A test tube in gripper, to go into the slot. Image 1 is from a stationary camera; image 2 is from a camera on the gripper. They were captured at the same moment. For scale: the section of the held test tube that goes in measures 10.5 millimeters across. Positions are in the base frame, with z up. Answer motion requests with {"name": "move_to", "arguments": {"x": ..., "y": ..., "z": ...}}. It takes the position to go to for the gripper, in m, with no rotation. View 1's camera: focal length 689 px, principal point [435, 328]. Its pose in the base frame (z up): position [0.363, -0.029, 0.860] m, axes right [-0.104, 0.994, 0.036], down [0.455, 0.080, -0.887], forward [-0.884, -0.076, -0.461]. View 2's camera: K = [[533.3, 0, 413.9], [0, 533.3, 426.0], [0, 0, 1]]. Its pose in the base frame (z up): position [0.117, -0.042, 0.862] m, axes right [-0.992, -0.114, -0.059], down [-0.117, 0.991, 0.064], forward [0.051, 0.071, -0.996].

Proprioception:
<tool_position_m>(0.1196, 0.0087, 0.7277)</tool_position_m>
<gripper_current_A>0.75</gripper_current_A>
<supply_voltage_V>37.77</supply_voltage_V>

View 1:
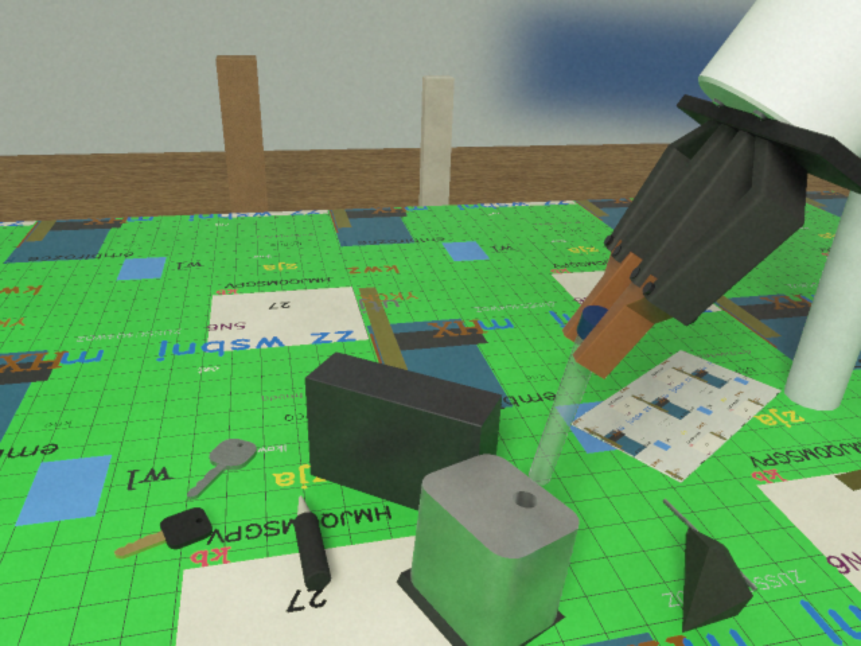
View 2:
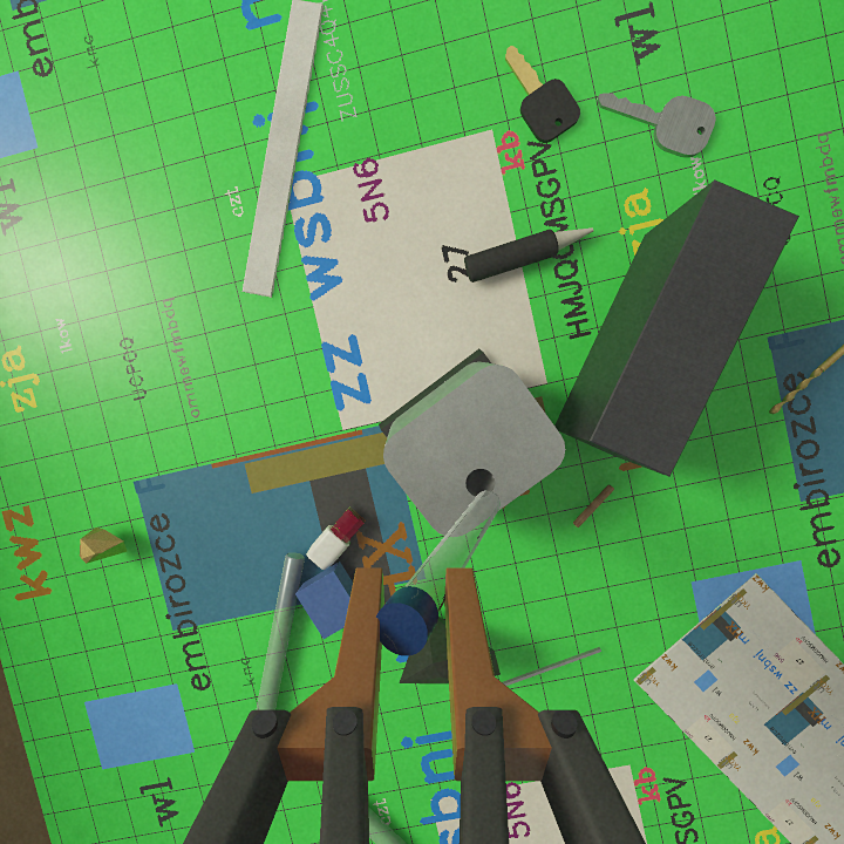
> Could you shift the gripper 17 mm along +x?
{"name": "move_to", "arguments": {"x": 0.1366, "y": 0.0087, "z": 0.7277}}
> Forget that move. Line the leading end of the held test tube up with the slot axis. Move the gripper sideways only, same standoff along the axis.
{"name": "move_to", "arguments": {"x": 0.1218, "y": 0.0040, "z": 0.7282}}
